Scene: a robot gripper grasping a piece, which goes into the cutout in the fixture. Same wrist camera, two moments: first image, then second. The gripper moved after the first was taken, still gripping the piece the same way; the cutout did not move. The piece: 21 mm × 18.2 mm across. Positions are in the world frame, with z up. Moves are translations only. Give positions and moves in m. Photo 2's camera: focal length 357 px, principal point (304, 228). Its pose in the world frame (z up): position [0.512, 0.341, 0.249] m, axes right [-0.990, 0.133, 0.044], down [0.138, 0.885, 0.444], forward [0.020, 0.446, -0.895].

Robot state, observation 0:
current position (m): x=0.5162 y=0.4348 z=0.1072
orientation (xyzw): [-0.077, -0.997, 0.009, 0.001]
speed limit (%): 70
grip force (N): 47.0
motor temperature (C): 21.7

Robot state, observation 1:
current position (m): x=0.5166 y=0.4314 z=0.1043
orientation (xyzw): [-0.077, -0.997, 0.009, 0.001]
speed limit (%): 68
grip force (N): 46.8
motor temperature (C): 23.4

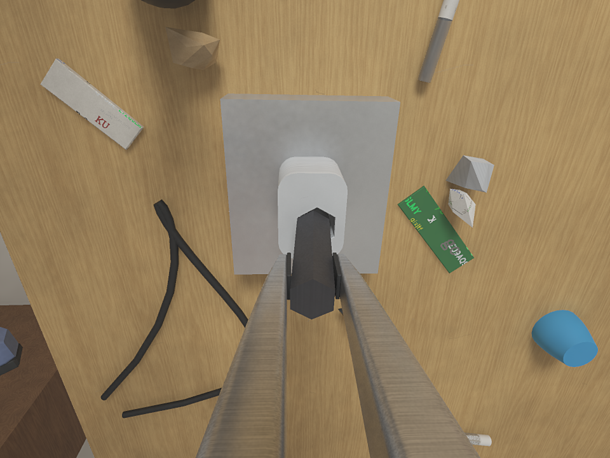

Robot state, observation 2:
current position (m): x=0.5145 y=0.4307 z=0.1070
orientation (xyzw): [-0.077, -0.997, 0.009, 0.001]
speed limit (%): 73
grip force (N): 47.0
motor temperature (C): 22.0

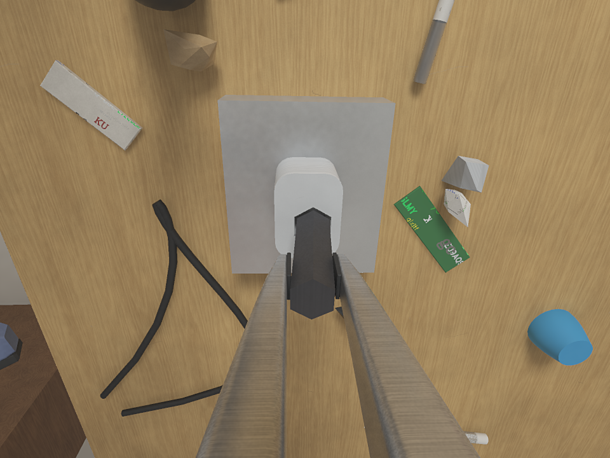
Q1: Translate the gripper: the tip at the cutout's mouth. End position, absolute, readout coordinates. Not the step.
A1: x=0.5147 y=0.4325 z=0.1035
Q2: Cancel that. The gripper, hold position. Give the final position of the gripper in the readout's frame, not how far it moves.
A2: x=0.5145 y=0.4307 z=0.1070
